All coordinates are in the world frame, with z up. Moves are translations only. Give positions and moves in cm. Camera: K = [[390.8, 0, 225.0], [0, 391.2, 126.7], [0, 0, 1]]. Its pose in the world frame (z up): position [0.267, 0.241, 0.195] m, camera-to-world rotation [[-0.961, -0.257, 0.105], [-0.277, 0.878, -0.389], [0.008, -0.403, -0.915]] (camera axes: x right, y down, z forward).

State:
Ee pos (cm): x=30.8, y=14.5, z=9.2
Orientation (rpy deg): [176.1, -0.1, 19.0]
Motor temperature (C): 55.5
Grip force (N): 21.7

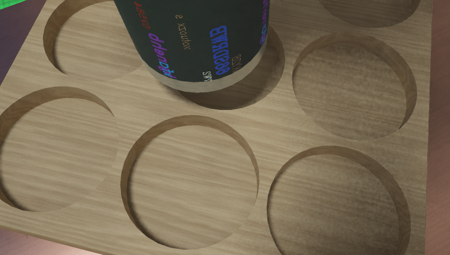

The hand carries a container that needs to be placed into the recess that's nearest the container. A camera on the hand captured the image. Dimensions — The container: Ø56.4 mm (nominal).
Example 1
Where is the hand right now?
x=30.8, y=14.5, z=9.2
